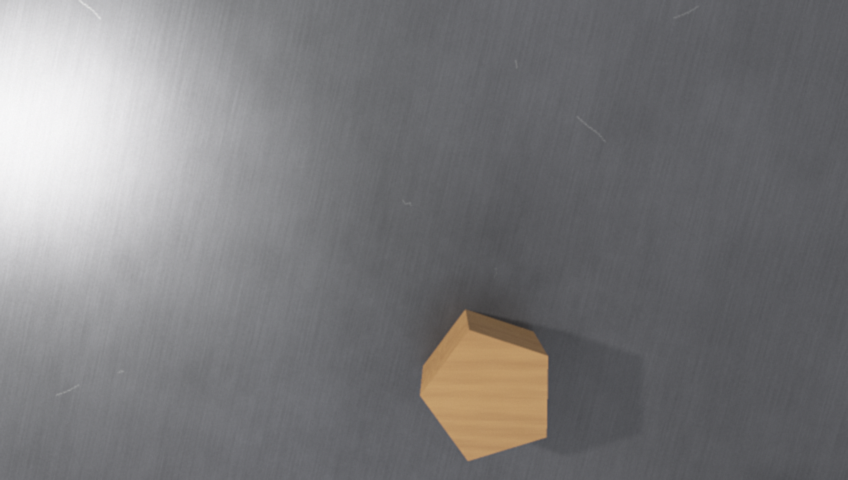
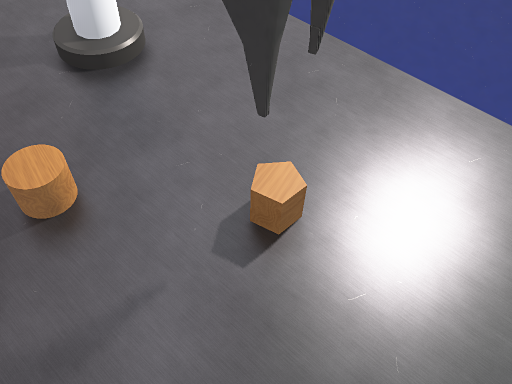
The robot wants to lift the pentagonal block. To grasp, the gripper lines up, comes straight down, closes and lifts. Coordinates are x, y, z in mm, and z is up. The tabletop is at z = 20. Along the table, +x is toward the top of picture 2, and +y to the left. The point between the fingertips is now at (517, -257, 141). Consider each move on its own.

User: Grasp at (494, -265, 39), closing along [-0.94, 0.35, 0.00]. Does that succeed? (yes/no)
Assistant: no

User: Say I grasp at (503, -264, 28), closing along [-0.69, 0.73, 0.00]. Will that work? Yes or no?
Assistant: Yes

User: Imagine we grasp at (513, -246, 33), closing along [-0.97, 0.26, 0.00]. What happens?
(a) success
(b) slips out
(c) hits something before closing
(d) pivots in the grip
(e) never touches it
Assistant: a

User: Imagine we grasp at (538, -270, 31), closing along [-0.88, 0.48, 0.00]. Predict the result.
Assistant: A finger hits the pentagonal block on the way in.

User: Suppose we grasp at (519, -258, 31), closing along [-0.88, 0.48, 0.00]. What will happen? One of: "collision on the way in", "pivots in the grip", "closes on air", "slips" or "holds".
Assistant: holds

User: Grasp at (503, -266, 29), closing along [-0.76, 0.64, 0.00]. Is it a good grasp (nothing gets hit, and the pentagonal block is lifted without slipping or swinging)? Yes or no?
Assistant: Yes

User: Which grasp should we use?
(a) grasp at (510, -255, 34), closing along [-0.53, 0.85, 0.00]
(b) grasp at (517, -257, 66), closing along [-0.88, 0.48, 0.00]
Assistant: (a)

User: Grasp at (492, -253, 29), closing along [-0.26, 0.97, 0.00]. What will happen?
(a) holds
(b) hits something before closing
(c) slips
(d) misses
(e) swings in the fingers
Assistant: c

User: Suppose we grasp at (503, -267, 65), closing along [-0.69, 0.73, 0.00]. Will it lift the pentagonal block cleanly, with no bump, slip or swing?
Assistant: No.

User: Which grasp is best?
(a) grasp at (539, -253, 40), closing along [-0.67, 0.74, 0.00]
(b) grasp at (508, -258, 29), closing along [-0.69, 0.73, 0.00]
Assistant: (b)
